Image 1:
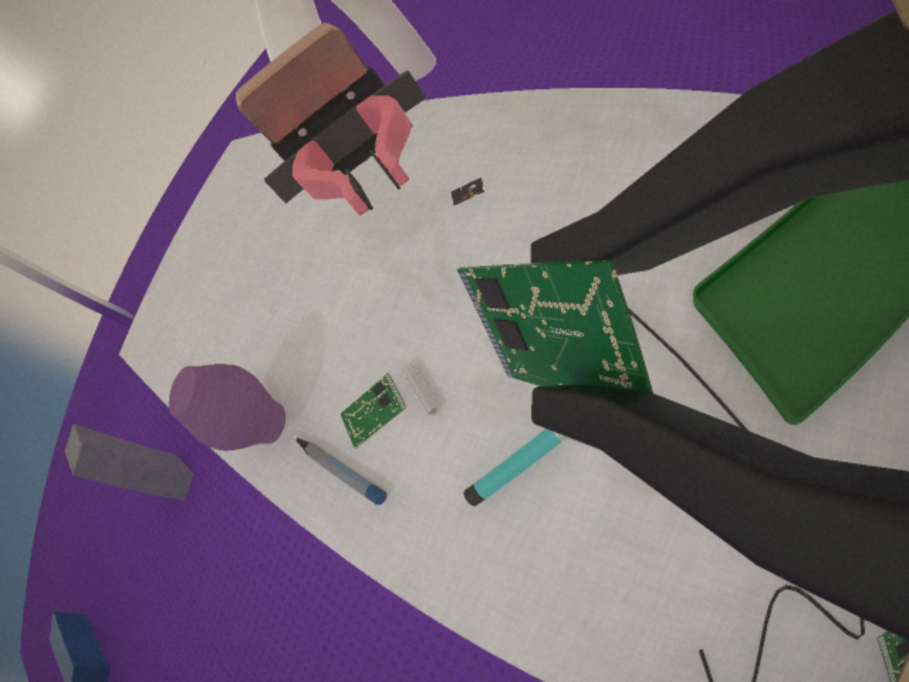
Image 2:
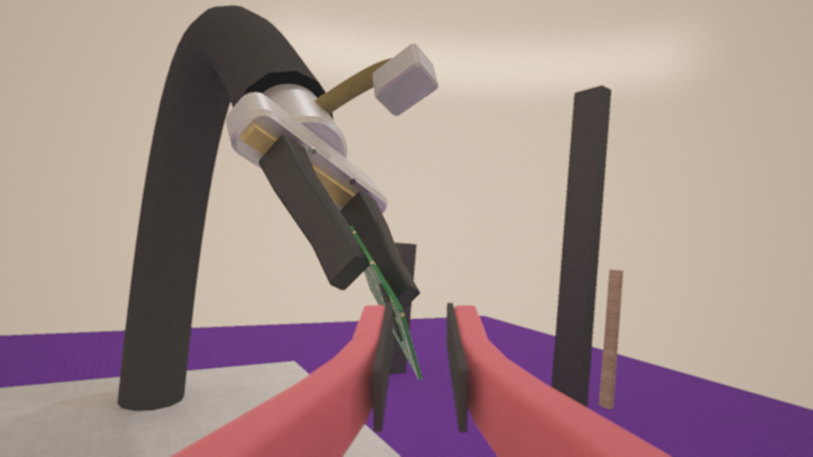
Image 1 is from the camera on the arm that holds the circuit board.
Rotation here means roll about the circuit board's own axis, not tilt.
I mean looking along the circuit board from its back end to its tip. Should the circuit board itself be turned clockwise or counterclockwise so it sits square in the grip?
clockwise
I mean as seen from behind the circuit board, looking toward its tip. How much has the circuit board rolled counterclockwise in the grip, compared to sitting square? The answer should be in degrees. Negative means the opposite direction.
+32
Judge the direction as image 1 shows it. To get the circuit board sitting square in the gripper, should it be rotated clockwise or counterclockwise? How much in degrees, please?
clockwise, 32°
